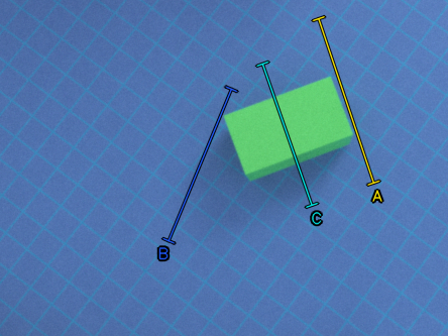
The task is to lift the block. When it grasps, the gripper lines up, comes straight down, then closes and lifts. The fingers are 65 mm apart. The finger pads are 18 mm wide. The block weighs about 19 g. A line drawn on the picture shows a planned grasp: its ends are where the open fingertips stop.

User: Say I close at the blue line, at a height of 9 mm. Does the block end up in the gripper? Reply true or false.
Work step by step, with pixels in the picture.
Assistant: Open fingertips: (168, 240) and (231, 89)
Way in: clear.
The fingers overlap it by 11 mm from their tips.
They only catch its edge, so the first finger pushes it aside.
Answer: false
